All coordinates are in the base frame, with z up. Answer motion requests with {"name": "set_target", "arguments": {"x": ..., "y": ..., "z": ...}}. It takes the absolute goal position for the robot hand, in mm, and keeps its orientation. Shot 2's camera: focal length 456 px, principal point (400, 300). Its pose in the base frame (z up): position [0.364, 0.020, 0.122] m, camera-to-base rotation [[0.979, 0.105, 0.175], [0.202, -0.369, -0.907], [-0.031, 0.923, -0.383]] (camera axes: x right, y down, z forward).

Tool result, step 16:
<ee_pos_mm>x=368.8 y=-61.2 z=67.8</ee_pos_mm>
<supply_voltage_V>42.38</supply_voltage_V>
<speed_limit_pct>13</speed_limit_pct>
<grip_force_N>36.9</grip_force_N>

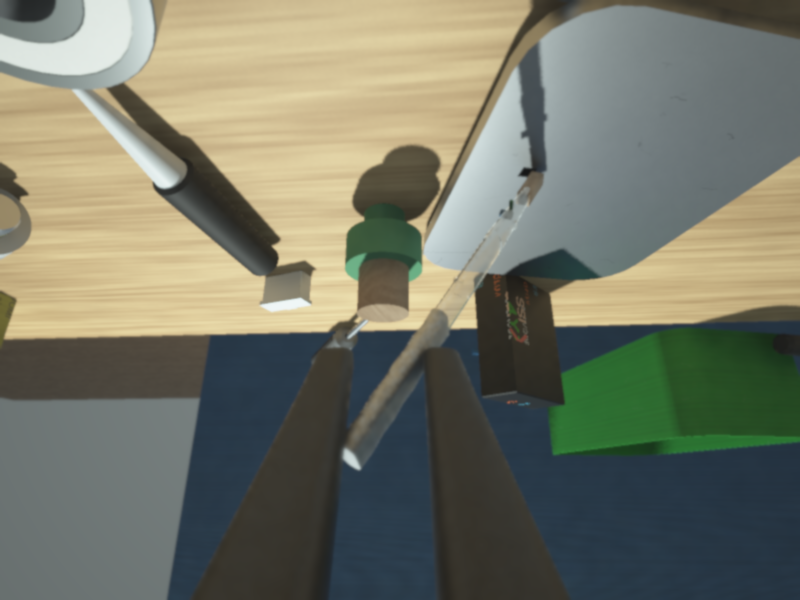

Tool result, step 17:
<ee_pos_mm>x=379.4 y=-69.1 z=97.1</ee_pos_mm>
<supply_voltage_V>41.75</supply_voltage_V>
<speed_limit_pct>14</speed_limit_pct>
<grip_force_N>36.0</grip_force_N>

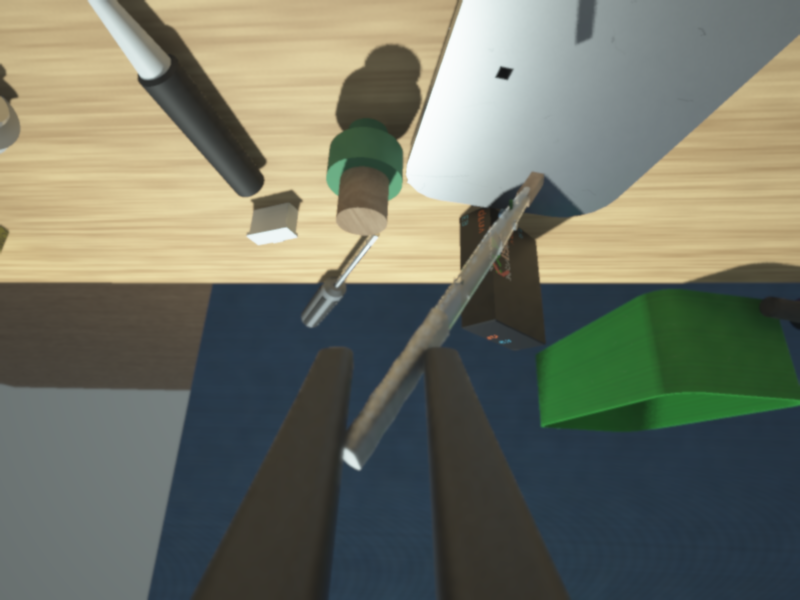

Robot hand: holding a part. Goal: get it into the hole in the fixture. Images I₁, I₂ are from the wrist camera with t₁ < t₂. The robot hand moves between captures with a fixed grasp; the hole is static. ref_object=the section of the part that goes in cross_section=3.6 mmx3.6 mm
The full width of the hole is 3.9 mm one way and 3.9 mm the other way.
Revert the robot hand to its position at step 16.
{"name": "set_target", "arguments": {"x": 368.8, "y": -61.2, "z": 67.8}}
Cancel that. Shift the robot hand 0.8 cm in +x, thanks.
{"name": "set_target", "arguments": {"x": 387.4, "y": -69.1, "z": 97.1}}
